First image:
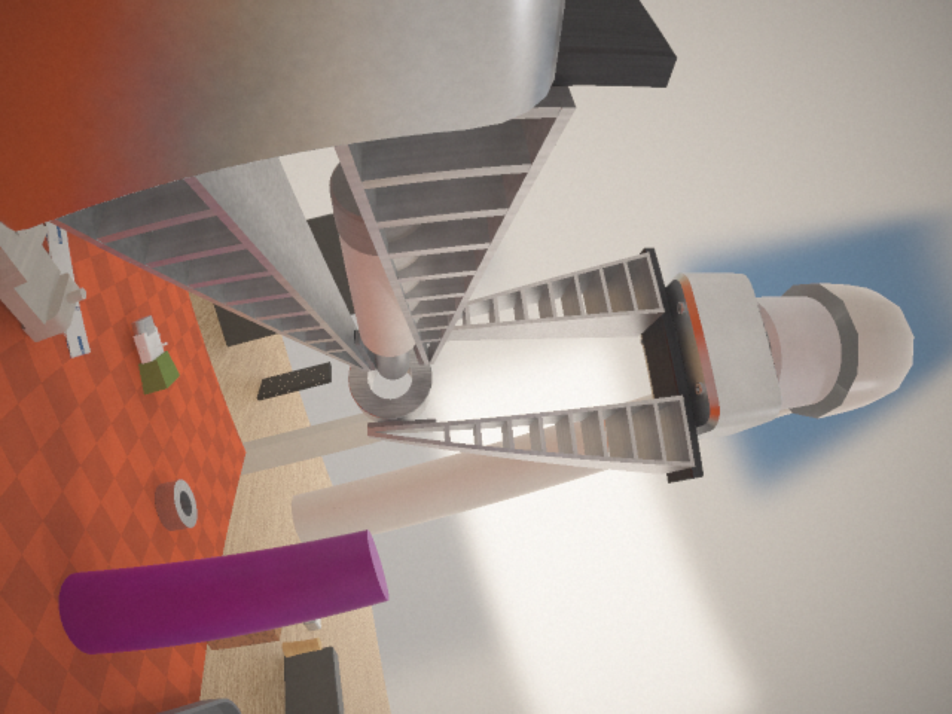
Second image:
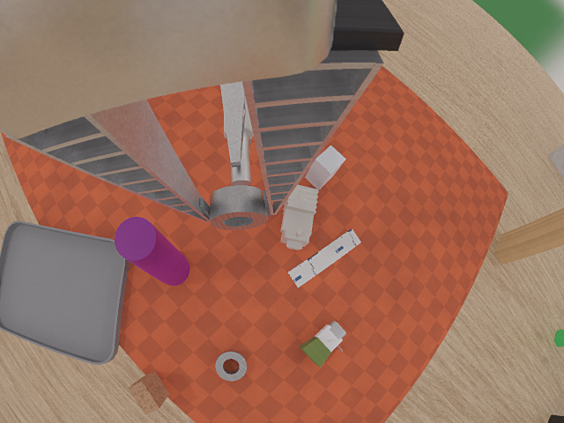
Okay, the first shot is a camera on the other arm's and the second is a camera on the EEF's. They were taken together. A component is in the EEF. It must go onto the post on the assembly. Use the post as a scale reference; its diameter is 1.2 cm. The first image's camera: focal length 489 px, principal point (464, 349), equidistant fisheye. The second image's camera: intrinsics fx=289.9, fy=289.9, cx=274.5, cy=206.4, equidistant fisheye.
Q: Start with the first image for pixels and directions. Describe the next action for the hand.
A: Tilt the component's rear end 3 degrees left, pivoting on its leading end. Shift the component 2.7 mm farther from the camera. Then slide it straight on.
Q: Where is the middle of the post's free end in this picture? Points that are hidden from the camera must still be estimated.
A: (392, 364)
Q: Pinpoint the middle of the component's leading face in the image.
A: (389, 377)
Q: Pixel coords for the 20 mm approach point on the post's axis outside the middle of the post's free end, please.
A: (394, 380)
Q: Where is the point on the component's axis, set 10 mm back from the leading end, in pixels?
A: (391, 384)
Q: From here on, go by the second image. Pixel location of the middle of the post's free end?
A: (240, 184)
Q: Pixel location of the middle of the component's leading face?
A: (237, 196)
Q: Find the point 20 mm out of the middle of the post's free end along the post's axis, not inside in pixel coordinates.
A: (242, 218)
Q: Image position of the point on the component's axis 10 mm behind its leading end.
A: (238, 213)
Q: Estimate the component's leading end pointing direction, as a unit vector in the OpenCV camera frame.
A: [-0.10, -0.93, 0.35]
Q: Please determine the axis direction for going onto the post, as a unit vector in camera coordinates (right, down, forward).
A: [-0.09, -0.95, 0.31]
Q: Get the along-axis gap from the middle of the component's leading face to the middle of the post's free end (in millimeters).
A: 6.9 mm
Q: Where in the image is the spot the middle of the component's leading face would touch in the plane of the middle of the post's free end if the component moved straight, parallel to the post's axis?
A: (236, 185)
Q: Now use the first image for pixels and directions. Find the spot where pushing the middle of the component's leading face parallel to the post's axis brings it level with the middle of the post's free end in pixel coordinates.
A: (389, 371)
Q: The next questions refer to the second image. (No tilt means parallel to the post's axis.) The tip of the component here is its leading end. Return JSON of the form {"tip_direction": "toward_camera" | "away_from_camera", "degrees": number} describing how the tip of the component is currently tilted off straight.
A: {"tip_direction": "away_from_camera", "degrees": 3}
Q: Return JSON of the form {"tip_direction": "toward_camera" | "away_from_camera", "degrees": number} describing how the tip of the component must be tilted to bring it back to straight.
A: {"tip_direction": "toward_camera", "degrees": 3}
